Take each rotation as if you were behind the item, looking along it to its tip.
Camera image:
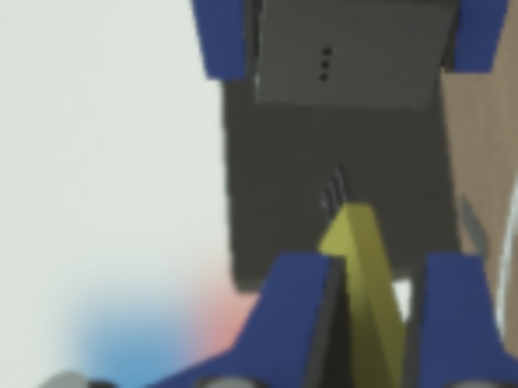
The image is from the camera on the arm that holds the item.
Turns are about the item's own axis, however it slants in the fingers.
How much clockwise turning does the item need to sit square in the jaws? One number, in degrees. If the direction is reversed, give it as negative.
-28

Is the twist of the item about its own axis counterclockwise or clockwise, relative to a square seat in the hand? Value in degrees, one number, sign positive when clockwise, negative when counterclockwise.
28
